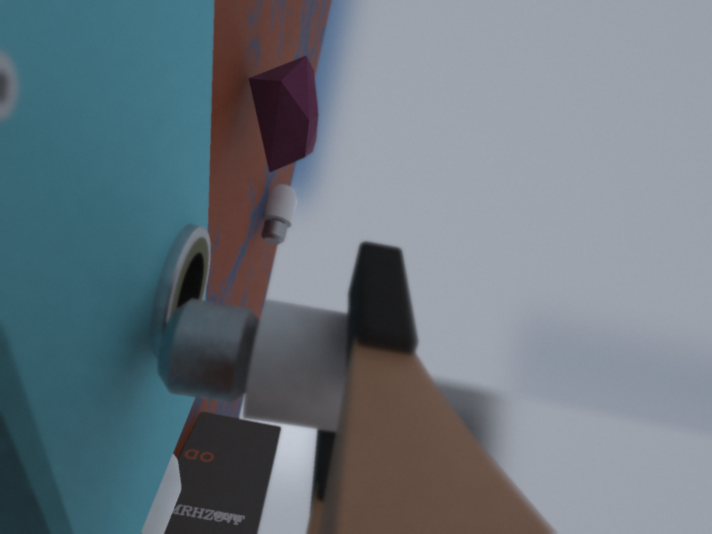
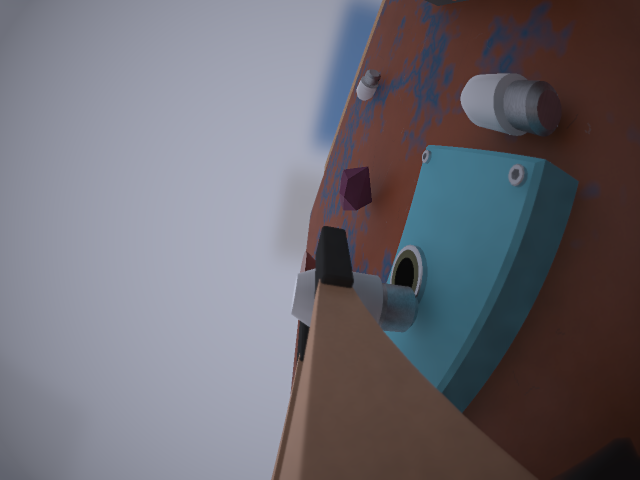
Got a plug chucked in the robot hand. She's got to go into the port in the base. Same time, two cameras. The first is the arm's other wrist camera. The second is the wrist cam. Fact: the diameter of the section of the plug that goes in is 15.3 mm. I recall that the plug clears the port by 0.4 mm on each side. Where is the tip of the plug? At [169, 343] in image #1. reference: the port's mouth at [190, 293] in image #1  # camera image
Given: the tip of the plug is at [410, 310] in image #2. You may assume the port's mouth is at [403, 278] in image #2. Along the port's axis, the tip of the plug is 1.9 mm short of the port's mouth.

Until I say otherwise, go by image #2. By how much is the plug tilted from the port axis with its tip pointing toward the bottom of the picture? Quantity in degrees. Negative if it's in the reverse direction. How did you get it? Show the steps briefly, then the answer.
Tip at [410, 310]
30 mm back along its center line: [322, 298]
If it were straight, that would be at [322, 300]
The difference has a component of 1.5 px toward the top of the picture
At about 3.27 px/mm, that's 1.5 / 3.27 = 0.5 mm
Its tail end leans asin(0.5 / 30) = 1° that way, so its tip points toward the bottom of the picture
=> 1

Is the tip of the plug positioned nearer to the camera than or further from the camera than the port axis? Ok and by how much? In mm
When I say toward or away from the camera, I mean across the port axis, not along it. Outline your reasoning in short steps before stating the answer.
Image #2: tip at [410, 310], port at [403, 278]
Image #1: tip at [169, 343], port at [190, 293]
Let g be the gap along the axis, d the offset away from image #2's camera, and s the offset downward in image #2
s ≈ 10.9 mm
In image #2 it looks -4.0 mm out along the axis: 0.89 g + 0.45 d - 0.03 s = -4.0
In image #1 it looks 8.5 mm across the axis (down is positive): -0.96 d - 0.29 s = 8.5
Solving: g = 2.0 mm, d = -12.1 mm
=> 12.1 mm nearer

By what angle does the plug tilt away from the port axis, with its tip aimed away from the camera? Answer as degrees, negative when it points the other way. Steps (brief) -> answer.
If it were straight, the plug would be seen about 61° from end-on
It's seen about 63° from end-on
Its tail end leans 63 - 61 = 2° further from the camera, so its tip points nearer to the camera
=> -2
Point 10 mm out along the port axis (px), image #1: [242, 304]
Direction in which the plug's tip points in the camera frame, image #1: [-0.98, -0.18, -0.10]
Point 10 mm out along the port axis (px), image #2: [379, 274]
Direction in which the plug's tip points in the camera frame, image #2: [0.98, 0.18, 0.10]
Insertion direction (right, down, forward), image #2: [0.98, 0.17, 0.14]
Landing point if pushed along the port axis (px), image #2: [415, 310]
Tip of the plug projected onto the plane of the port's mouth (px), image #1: [156, 340]
